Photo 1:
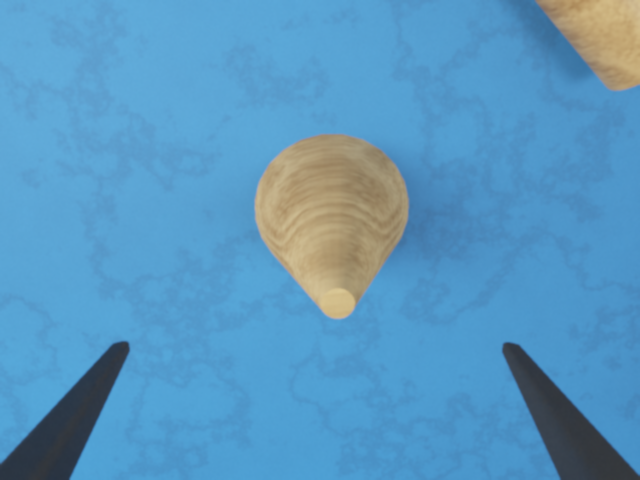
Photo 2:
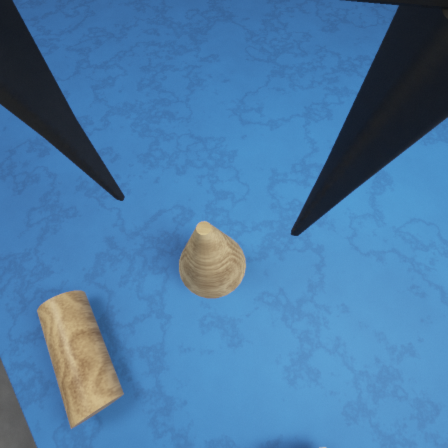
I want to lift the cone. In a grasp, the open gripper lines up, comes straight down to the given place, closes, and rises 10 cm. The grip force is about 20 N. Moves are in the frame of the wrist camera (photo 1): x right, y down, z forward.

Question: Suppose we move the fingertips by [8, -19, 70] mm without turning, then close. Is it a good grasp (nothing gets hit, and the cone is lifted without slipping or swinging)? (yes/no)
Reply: yes

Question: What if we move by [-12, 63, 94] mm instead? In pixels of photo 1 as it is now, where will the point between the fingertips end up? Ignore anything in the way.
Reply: [289, 457]

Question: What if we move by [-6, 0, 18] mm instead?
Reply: [295, 336]
